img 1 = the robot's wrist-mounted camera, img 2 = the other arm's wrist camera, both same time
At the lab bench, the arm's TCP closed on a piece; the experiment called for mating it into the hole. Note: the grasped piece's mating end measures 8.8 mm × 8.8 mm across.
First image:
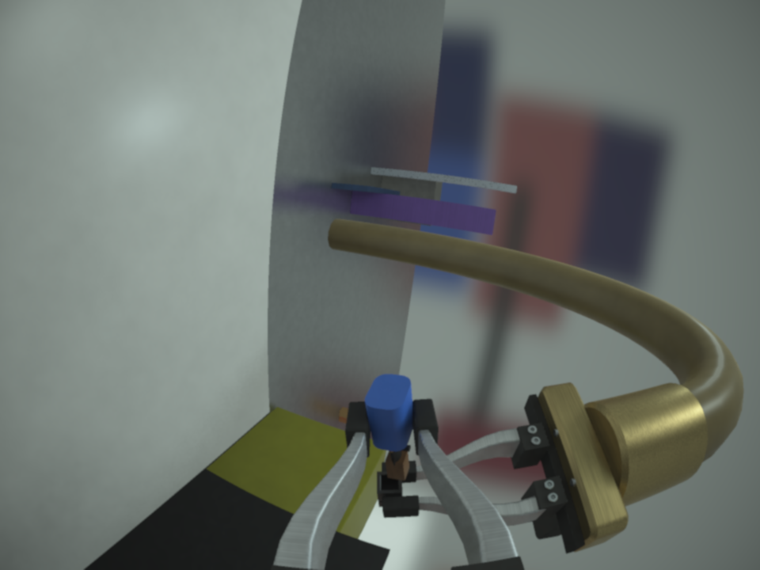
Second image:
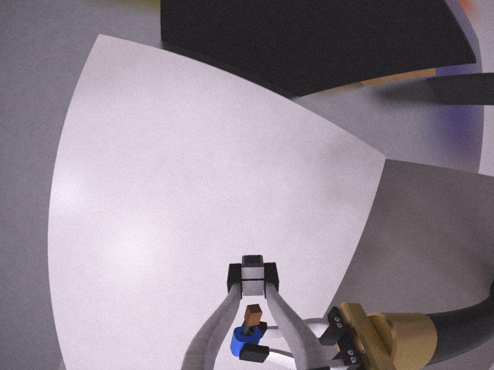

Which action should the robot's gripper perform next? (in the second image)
Tilt the piece's tail end 11° right and 4° towards the camera, pivoting on its leading end. Roll it 18° counterclockwise, as seen from its tail end. Move the piece 0.09 cm left and 0.50 cm away from the camera. Then push it straight in.
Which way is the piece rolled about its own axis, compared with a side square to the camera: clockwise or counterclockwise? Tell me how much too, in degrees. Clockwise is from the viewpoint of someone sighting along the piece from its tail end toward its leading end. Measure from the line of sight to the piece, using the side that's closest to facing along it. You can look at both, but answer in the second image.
Hard to tell from this view: somewhere between 47° clockwise and 17° clockwise. A closer look or another angle would help.
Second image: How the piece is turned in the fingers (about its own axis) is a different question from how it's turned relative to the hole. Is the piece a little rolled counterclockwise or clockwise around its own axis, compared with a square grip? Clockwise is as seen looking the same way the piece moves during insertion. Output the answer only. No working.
clockwise
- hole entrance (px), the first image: [389, 482]
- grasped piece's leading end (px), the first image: [398, 472]
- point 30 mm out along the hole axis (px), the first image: [388, 457]
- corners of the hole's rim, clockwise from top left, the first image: [380, 474], [397, 474], [398, 489], [380, 489]
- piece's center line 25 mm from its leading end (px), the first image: [394, 442]
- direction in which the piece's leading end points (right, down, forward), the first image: [0.11, 0.91, 0.40]
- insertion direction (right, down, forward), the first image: [0.04, 0.82, 0.57]
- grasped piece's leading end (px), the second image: [254, 308]
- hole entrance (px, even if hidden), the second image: [253, 289]
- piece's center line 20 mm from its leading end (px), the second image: [250, 324]
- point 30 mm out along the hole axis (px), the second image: [253, 318]
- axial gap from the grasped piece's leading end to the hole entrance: 1.40 cm
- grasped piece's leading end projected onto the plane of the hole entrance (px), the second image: [254, 294]
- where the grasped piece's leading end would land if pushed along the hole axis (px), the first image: [398, 483]
